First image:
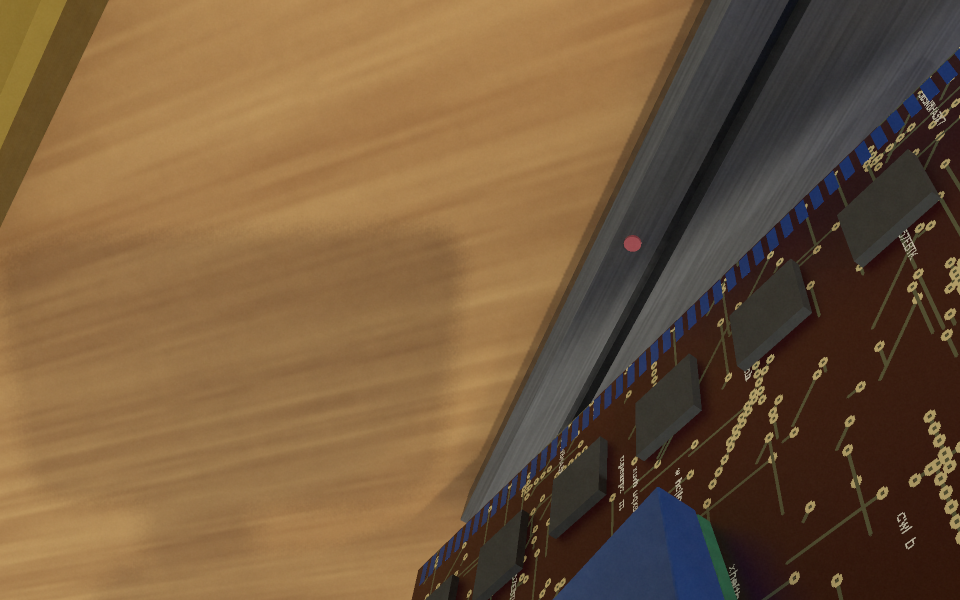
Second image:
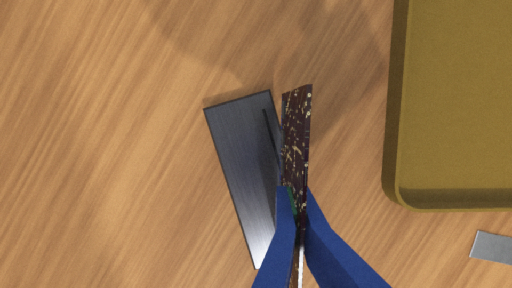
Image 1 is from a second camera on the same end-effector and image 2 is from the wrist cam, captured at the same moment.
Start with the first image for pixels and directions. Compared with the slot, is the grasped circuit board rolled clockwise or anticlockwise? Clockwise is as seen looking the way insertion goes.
Clockwise

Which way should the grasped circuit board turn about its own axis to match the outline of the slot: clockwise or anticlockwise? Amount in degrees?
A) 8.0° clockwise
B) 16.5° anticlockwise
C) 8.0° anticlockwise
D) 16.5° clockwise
B

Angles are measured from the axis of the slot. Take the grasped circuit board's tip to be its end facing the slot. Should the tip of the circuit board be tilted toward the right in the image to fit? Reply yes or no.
yes

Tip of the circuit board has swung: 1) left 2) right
1

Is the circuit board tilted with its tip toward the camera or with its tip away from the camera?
It's tilted 2.8° with its tip away from the camera.

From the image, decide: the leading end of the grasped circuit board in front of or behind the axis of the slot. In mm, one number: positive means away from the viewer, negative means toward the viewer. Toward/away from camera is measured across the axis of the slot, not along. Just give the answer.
6.7

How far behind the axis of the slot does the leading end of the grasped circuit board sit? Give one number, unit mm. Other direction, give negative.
6.7
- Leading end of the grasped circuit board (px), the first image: (648, 355)
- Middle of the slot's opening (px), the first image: (662, 254)
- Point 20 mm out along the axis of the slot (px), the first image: (647, 358)
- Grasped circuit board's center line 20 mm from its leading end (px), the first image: (651, 476)
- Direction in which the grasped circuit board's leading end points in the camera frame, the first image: [0.12, -0.53, 0.84]
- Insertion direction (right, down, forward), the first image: [0.22, -0.56, 0.80]
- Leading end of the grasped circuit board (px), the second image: (281, 175)
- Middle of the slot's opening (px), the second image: (283, 179)
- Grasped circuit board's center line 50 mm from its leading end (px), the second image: (298, 224)
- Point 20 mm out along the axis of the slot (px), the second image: (290, 189)
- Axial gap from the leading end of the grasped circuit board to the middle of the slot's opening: 10.9 mm
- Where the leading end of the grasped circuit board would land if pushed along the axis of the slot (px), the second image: (278, 170)
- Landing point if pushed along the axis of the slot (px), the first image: (656, 301)

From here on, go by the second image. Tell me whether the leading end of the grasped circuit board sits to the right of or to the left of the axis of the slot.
Left

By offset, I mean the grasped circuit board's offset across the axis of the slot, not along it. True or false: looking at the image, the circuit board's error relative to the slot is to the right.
False
